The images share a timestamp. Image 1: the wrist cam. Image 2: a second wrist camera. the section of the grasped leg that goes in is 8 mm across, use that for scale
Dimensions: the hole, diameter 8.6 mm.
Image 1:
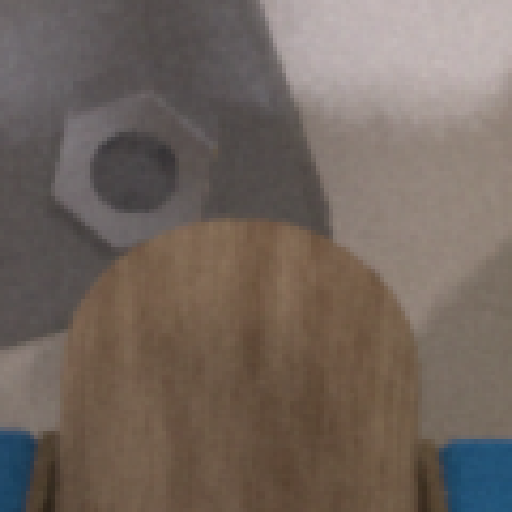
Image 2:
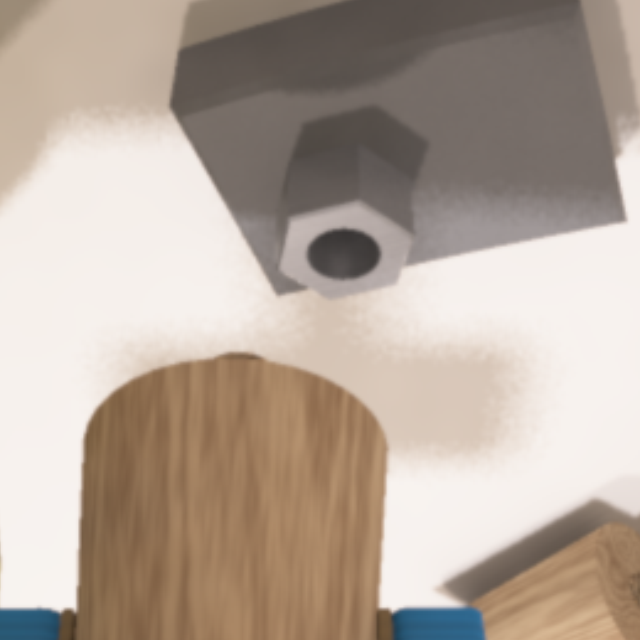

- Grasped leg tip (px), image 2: (239, 374)
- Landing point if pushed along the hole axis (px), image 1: (244, 222)
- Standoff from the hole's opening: 21.9 mm
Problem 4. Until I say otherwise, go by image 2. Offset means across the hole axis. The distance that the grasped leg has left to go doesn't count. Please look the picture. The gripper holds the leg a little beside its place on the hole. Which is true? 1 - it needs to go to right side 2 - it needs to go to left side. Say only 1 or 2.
1
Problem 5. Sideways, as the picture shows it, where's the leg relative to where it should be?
Too far left
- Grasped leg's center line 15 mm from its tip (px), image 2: (233, 497)
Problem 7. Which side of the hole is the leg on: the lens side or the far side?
the lens side
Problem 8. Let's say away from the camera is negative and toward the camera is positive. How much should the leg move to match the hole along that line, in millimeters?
-4.5 mm
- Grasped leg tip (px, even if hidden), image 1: (242, 323)
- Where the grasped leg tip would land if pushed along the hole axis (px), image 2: (249, 224)
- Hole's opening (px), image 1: (134, 173)
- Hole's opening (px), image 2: (343, 254)
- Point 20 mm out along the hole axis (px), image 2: (344, 389)
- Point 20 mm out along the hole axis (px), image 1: (119, 259)
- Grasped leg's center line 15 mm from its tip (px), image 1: (239, 410)
